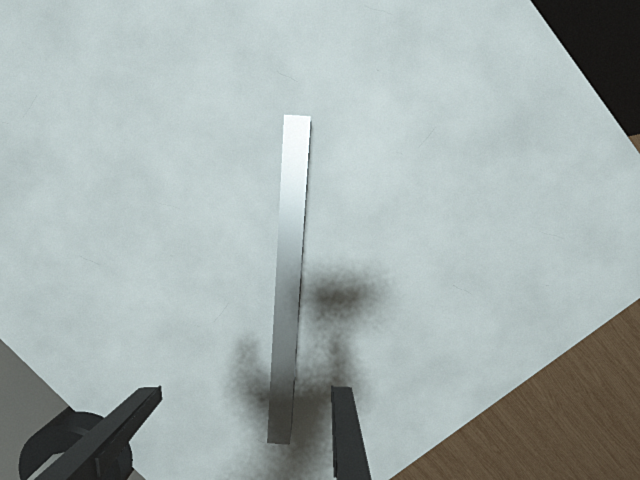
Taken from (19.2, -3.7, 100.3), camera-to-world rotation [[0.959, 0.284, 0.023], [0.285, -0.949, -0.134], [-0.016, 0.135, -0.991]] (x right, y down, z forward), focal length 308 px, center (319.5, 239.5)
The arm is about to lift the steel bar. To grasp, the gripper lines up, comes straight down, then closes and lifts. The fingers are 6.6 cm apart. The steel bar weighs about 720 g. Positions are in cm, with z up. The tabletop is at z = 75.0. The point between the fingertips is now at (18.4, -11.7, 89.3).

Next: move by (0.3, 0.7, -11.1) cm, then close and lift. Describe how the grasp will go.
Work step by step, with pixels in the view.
Open fingertips: (245, 291) and (334, 291)
Their height above the table: 3.2 cm
Way in: clear.
Between the pads: nothing. They close 1.4 cm short of it.
Answer: The fingers miss it, and close on air.

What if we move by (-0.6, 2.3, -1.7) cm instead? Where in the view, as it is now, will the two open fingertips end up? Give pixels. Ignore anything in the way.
(180, 317) and (331, 316)

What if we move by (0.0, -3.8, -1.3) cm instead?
(158, 449) and (305, 450)

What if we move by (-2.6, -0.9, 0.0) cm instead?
(93, 395) and (260, 394)

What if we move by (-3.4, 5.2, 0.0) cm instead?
(102, 242) and (282, 241)

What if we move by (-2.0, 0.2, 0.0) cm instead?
(113, 374) and (282, 374)

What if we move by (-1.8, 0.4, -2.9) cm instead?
(159, 337) and (296, 337)

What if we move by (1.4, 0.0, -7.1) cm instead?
(243, 326) and (350, 326)
